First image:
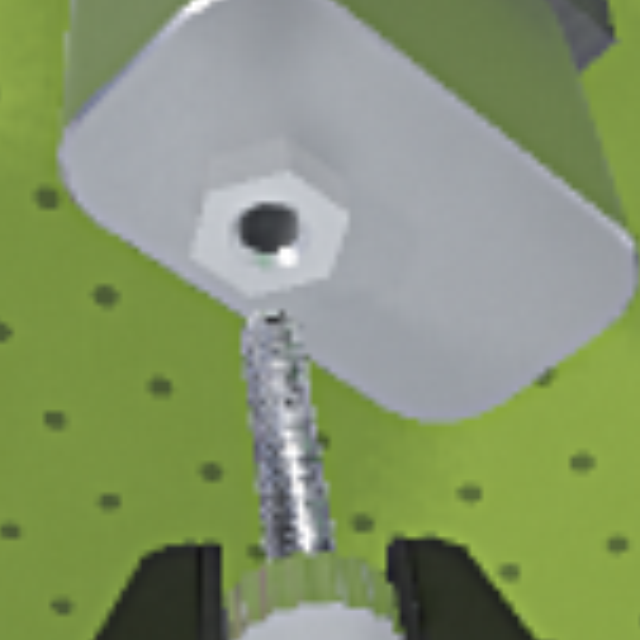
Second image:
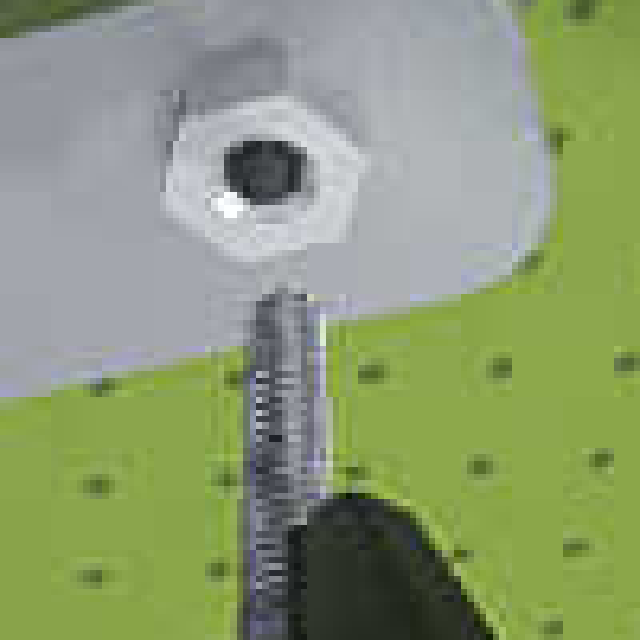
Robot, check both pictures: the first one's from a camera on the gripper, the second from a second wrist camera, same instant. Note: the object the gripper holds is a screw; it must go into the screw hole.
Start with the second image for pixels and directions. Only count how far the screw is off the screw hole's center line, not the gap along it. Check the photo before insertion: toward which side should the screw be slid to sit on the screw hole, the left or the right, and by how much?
The left, 1.6 mm
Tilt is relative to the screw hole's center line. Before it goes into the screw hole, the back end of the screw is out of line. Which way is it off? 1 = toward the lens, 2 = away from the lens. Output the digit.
2
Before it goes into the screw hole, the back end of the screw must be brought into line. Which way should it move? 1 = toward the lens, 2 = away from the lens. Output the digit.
1
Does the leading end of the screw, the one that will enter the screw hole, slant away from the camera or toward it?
toward
